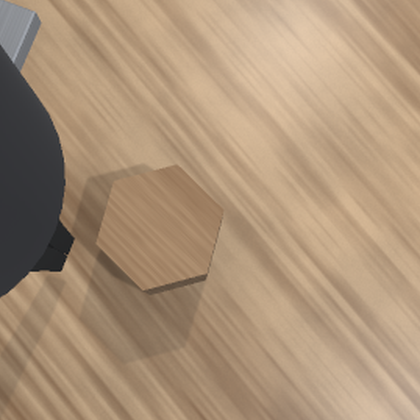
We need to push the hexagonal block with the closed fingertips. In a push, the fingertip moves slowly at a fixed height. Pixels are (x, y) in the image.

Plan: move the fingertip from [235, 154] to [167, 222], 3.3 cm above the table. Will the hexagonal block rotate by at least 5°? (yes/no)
no
